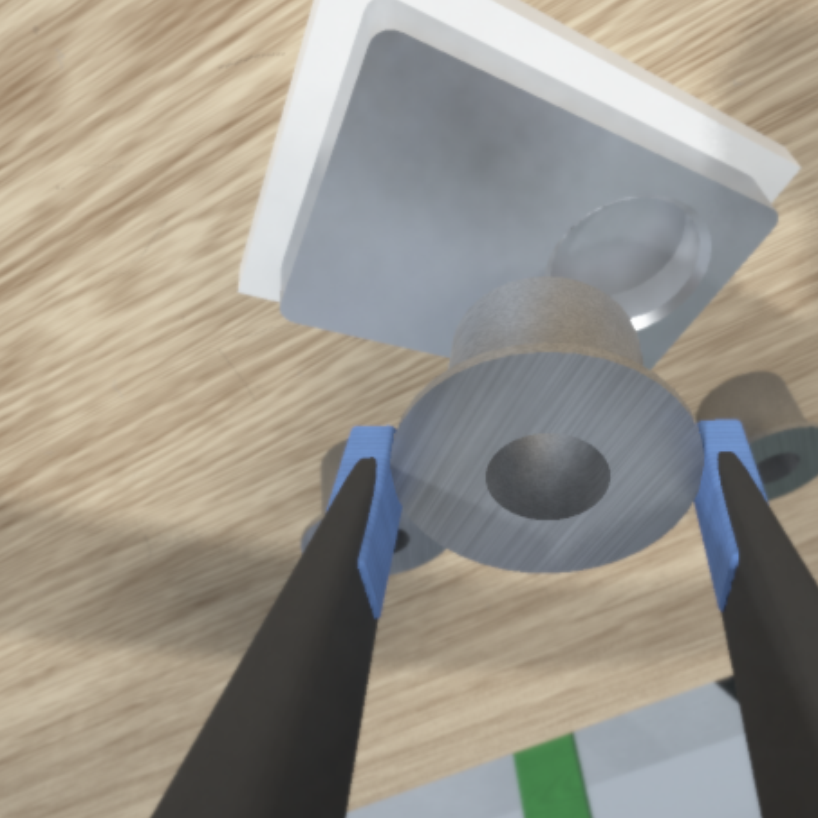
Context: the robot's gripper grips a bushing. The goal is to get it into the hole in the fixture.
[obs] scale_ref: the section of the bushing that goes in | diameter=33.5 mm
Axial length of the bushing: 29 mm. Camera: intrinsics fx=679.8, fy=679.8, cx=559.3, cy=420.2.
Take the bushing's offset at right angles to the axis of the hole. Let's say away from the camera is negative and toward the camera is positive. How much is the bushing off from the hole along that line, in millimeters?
+19.3 mm

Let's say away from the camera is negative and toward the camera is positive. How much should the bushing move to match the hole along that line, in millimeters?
-19.3 mm

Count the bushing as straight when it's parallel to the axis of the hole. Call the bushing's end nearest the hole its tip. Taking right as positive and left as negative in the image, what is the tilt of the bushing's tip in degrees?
7°

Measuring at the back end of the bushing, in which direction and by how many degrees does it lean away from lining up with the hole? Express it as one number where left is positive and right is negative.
+7°

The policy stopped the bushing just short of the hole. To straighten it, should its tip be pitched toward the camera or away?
Its tip should be pitched toward the camera.

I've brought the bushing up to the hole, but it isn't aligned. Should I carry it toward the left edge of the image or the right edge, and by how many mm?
The right edge, 21.4 mm

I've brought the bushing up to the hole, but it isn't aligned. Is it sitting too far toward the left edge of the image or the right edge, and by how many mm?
The left edge, 21.4 mm
